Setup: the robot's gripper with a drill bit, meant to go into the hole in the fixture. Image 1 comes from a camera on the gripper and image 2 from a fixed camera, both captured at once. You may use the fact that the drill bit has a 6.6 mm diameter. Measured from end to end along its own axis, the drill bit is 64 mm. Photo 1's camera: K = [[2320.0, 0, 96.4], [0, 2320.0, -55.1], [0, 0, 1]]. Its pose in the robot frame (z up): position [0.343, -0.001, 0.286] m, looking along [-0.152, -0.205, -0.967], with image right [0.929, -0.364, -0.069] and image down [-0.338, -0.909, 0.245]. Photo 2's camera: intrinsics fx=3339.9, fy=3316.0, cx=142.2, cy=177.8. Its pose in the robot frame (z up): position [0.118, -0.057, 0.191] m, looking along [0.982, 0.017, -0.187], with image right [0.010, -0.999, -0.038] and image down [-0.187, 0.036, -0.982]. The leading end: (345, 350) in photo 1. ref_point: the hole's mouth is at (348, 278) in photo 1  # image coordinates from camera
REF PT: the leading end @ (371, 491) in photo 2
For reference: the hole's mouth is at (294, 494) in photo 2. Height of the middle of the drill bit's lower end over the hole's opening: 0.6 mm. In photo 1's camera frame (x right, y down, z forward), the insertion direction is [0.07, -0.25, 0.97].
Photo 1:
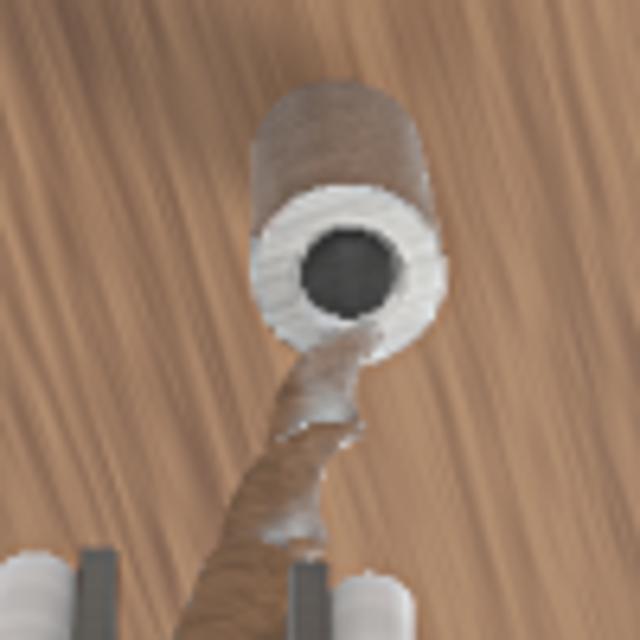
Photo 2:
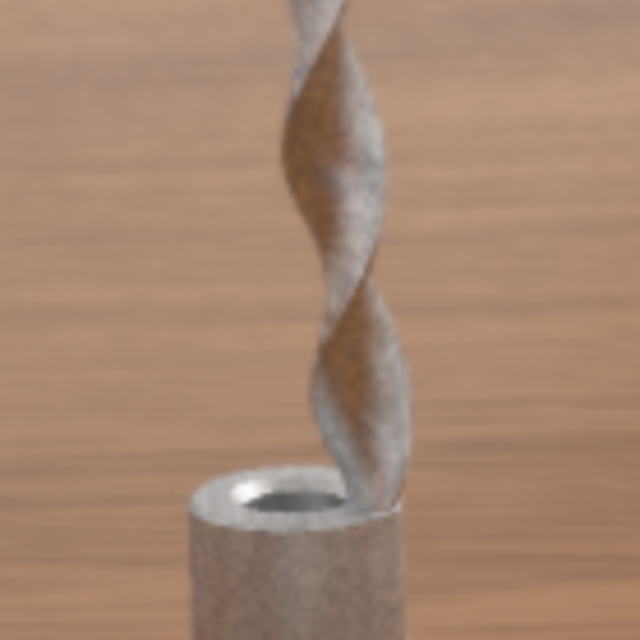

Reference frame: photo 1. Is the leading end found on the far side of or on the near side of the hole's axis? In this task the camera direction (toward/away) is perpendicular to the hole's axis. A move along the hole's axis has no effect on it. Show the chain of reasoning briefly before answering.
Photo 1: leading end at (345, 350), hole at (348, 278)
Photo 2: leading end at (371, 491), hole at (294, 494)
Let g be the gap along the axis, d the offset away from photo 1's camera, and s the offset to the right in photo 1
s ≈ -0.7 mm
In photo 1 it looks 5.1 mm out along the axis: 0.38 g + 0.92 d = 5.1
In photo 2 it looks 0.1 mm out along the axis: 0.96 g - 0.07 d + 0.27 s = 0.1
Solving: g = 0.7 mm, d = 5.3 mm
Answer: Far side

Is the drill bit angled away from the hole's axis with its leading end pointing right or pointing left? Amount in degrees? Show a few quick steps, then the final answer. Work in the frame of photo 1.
Leading end at (345, 350)
30 mm back along its center line: (272, 542)
If it were straight, that would be at (362, 559)
The difference has a component of 87.9 px left
At about 16.83 px/mm, that's 87.9 / 16.83 = 5.2 mm
Its back end leans asin(5.2 / 30) = 10° that way, so its leading end points right
Answer: Right, 10 degrees

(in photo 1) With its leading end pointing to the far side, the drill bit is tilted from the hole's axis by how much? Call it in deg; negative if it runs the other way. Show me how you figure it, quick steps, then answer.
Leading end at (345, 350)
30 mm back along its center line: (272, 542)
If it were straight, that would be at (362, 559)
The difference has a component of 18.6 px to the near side
At about 15.24 px/mm, that's 18.6 / 15.24 = 1.2 mm
Its back end leans asin(1.2 / 30) = 2° that way, so its leading end points to the far side
Answer: 2
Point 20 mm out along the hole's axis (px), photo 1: (359, 399)
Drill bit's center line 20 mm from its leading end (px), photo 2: (339, 203)
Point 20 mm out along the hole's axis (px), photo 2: (285, 193)
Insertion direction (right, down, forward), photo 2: [0.04, 0.98, 0.19]
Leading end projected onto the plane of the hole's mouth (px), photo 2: (371, 500)
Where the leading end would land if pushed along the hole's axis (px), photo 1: (344, 346)
